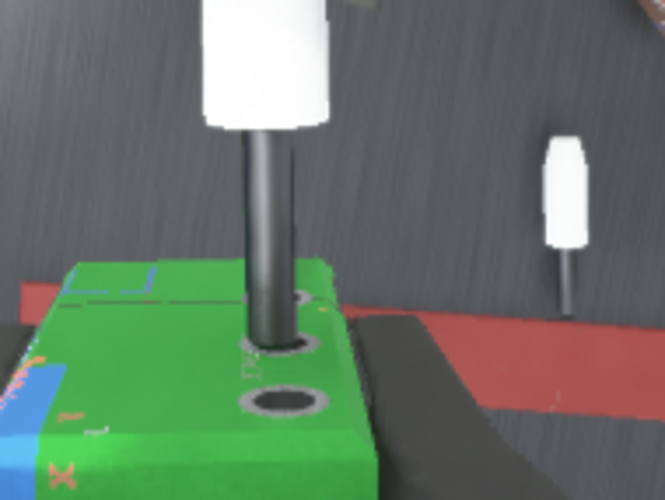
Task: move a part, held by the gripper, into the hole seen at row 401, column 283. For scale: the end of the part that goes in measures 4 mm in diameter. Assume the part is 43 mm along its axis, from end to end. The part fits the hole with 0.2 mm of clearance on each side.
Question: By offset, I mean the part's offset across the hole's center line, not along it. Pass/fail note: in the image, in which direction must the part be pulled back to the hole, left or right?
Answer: Right
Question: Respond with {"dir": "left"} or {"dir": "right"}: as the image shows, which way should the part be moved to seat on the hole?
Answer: {"dir": "right"}
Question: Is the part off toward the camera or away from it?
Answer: away
